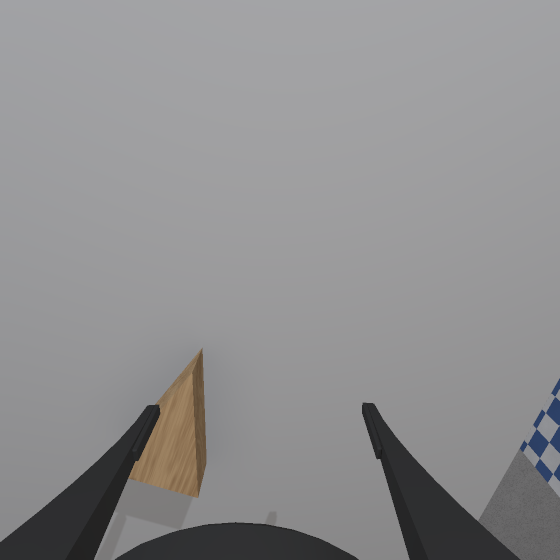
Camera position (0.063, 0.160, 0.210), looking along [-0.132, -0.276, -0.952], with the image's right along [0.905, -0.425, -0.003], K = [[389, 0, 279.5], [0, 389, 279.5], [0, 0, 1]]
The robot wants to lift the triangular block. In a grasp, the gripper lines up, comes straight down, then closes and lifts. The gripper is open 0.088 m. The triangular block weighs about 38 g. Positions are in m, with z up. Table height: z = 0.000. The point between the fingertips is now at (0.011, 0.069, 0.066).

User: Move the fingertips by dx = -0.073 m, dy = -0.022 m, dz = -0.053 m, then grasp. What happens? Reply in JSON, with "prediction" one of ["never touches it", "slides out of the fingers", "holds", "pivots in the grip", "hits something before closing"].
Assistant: {"prediction": "holds"}
